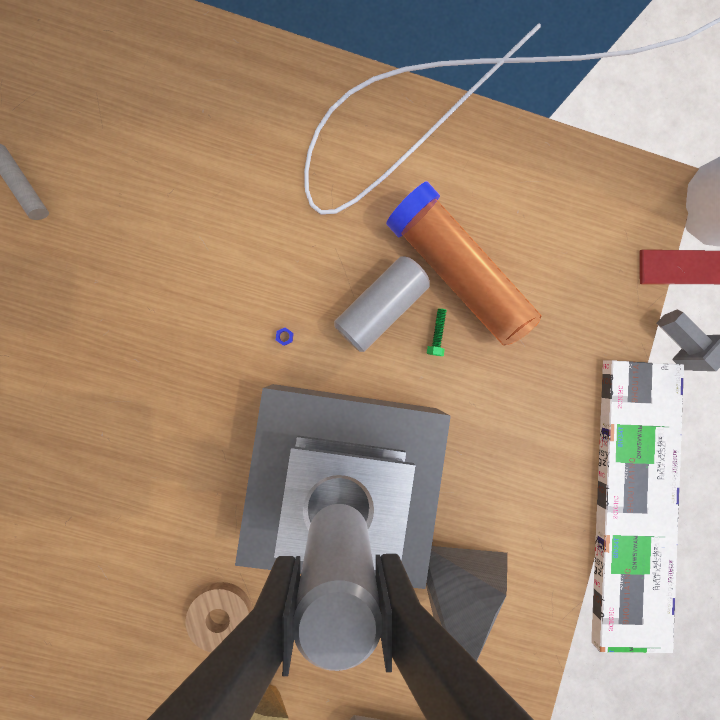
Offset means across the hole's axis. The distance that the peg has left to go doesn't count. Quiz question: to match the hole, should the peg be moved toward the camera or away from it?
Toward it
